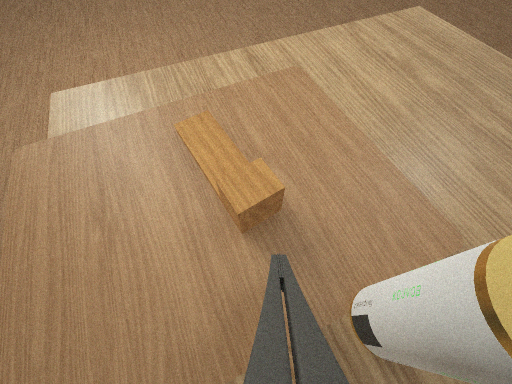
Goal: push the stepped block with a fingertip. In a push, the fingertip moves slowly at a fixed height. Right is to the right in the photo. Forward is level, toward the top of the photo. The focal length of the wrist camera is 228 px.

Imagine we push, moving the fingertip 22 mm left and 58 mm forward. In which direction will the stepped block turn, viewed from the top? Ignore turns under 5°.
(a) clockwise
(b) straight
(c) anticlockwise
b

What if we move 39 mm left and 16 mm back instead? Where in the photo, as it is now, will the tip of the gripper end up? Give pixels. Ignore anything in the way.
(228, 280)

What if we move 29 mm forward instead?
(276, 226)

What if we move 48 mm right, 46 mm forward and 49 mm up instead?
(346, 178)

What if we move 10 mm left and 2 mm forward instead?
(265, 257)

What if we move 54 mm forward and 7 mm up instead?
(276, 197)

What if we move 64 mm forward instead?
(275, 192)
